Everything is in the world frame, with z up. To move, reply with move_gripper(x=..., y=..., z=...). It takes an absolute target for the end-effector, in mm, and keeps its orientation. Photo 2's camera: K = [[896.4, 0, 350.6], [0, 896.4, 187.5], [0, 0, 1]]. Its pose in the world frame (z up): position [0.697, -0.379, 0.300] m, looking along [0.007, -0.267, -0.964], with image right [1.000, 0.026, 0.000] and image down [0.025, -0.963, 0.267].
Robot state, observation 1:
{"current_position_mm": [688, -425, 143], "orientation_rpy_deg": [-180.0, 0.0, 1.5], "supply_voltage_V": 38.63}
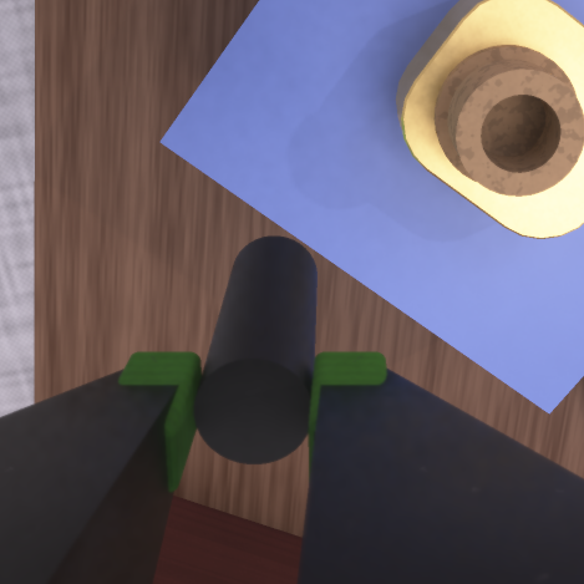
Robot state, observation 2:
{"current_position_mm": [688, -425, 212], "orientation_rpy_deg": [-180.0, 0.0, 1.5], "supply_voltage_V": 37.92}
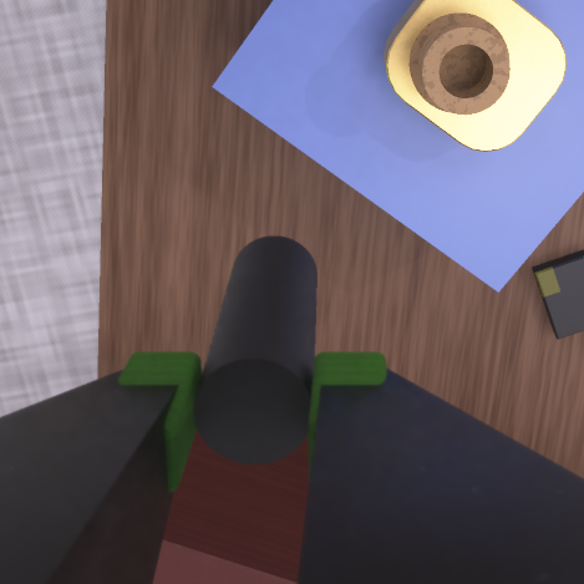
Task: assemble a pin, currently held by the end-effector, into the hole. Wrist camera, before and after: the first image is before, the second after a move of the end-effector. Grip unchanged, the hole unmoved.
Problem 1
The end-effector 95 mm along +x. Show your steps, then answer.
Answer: Now at [688, -425, 212]
Move by [95, 0, 0]
x: 688 + 95 = 783
y: -425 + 0 = -425
z: 212 + 0 = 212
Answer: move_gripper(x=783, y=-425, z=212)

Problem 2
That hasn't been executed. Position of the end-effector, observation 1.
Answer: [688, -425, 143]
